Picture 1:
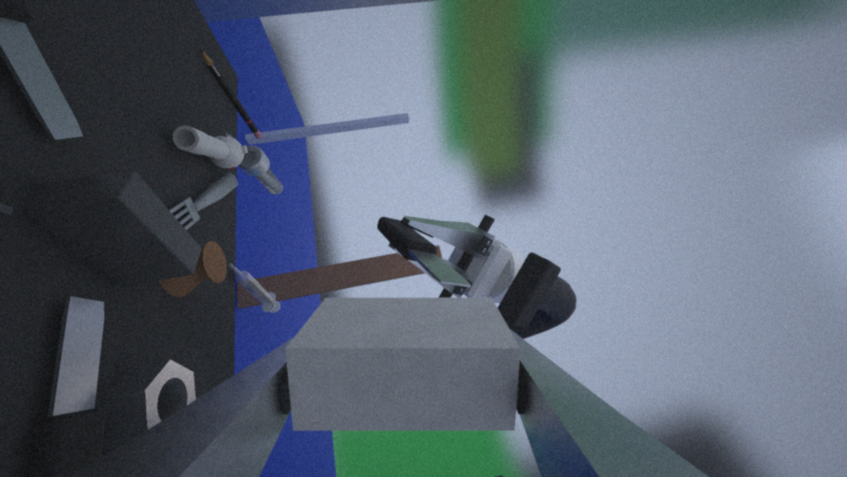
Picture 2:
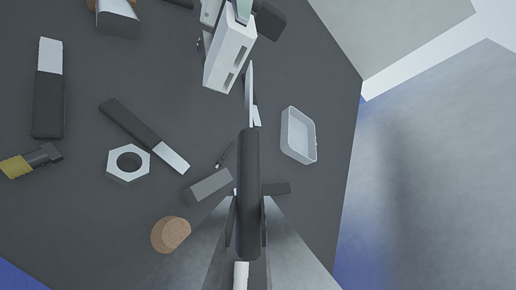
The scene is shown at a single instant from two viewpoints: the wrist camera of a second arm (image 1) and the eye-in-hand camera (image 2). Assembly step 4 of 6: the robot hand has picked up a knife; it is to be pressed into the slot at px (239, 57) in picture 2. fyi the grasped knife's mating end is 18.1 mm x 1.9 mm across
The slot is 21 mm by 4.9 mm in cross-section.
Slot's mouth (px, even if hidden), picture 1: [436, 310]
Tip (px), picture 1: [456, 284]
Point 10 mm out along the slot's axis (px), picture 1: [435, 300]
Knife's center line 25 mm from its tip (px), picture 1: [436, 266]
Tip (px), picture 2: [248, 67]
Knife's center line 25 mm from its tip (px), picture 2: [248, 98]
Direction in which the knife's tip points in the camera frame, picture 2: [0.00, -0.97, 0.24]
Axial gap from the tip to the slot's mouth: 28.2 mm
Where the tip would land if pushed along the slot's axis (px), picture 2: [246, 46]
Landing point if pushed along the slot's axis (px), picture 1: [463, 307]

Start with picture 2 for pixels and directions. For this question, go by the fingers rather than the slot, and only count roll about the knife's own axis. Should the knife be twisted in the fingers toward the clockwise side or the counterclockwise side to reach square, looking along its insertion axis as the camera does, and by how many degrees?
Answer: the counterclockwise side, 14.2 degrees

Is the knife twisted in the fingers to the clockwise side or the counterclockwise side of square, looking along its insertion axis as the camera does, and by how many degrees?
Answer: the clockwise side, 14.2 degrees

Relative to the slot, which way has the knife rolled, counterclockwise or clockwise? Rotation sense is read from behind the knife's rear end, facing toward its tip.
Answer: Counterclockwise

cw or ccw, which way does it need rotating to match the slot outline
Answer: cw

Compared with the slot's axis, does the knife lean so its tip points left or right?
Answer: Right

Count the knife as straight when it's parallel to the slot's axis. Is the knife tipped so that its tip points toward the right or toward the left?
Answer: Its tip points toward the right.

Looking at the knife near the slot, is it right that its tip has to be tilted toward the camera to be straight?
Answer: No

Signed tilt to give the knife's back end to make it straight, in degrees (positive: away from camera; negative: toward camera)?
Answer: -20.2°

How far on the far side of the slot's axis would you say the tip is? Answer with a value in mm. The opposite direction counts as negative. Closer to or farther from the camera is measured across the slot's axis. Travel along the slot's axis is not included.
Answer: -8.6

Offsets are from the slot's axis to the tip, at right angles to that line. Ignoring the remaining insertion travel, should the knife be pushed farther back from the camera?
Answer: Yes.

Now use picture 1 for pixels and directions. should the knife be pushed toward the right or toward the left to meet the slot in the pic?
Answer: toward the left
